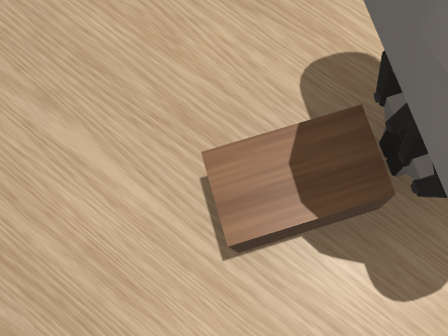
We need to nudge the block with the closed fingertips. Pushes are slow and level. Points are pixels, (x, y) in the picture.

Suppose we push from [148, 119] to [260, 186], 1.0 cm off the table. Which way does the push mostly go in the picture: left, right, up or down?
right

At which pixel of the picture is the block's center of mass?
[297, 182]

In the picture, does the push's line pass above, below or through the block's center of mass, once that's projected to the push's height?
Below it

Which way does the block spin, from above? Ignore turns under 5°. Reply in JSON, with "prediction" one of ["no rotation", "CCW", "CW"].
{"prediction": "CCW"}
